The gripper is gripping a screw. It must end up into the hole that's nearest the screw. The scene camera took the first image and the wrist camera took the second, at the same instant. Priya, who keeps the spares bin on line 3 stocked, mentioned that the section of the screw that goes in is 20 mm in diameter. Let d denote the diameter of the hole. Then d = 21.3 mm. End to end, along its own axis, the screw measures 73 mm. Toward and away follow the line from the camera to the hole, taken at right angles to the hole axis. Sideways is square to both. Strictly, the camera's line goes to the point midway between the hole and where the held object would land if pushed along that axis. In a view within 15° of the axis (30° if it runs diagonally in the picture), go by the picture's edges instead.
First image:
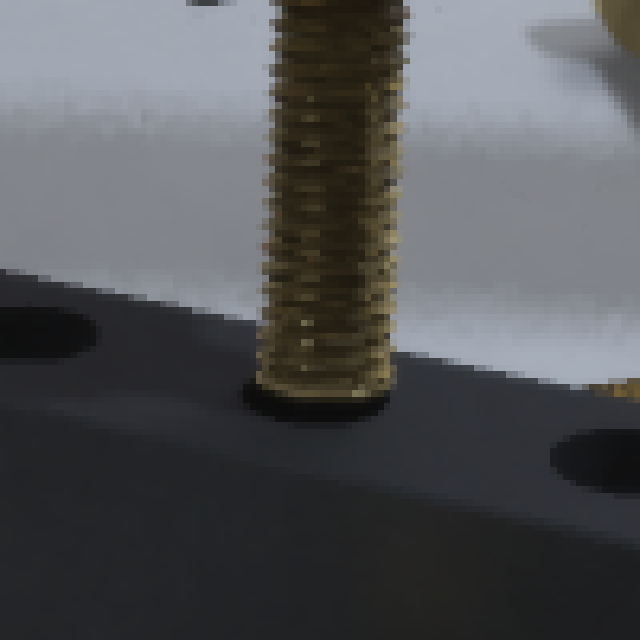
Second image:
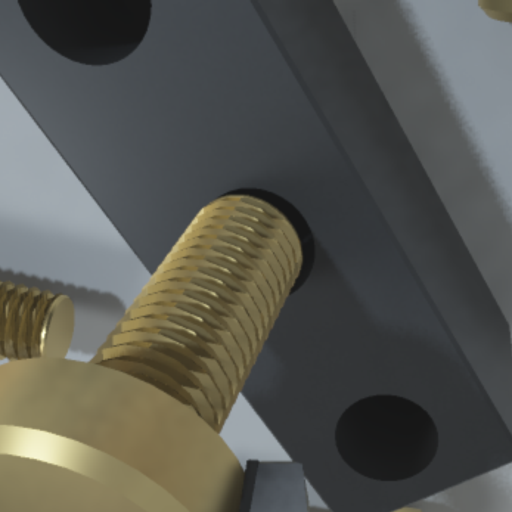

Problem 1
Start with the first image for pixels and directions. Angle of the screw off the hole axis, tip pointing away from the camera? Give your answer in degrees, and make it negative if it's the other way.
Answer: -10.8

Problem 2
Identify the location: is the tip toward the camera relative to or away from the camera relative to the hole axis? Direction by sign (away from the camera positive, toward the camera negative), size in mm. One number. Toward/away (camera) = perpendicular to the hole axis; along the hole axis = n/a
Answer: -0.5
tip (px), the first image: (324, 385)
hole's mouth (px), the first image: (315, 394)
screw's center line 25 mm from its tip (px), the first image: (331, 215)
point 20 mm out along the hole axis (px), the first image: (321, 267)
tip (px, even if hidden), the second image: (249, 244)
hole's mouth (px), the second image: (256, 247)
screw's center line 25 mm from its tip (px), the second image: (201, 323)
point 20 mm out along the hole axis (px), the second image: (230, 292)
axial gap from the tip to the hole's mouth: 1.8 mm
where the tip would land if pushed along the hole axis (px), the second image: (251, 240)
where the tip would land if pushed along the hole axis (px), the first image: (324, 396)

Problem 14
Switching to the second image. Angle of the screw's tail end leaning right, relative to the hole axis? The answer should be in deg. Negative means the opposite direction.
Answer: -0.4
